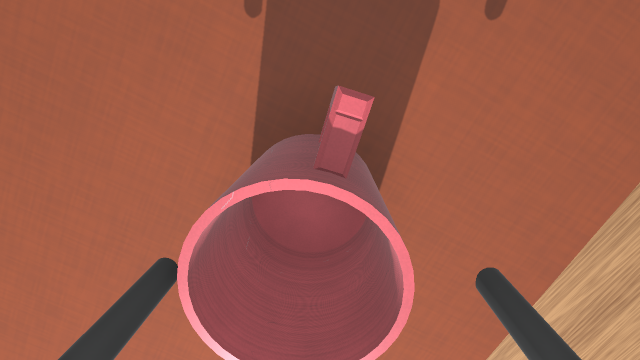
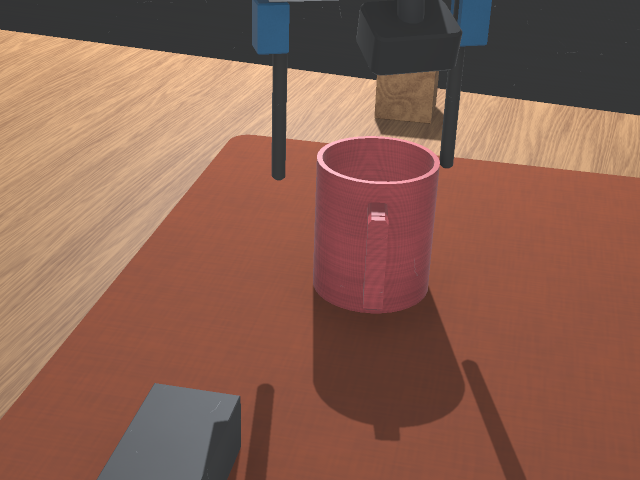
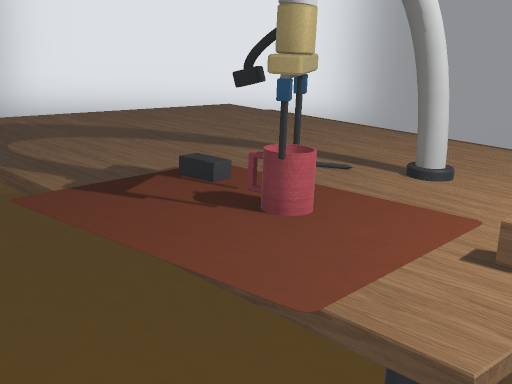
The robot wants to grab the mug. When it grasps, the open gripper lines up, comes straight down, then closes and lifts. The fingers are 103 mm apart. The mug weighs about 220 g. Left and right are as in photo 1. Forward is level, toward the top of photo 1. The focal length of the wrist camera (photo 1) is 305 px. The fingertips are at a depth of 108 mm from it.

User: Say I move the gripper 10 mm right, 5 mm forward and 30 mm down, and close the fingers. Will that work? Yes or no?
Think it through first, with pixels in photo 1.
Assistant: Open fingertips: [233, 221] and [468, 227]
Their height above the table: 55 mm
Way in: a finger hits the mug at [188, 258].
Answer: No
